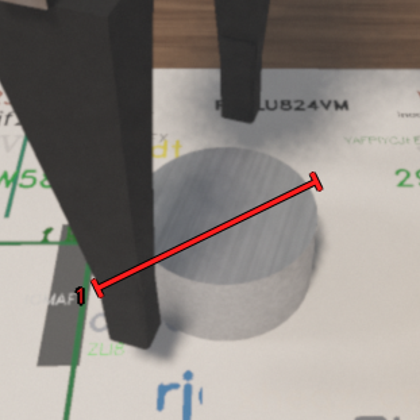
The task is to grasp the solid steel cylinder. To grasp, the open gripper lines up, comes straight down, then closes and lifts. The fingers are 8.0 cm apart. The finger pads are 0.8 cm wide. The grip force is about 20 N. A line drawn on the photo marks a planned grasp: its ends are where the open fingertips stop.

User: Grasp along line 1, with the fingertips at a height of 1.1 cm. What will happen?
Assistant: It's held firmly, and lifts cleanly.
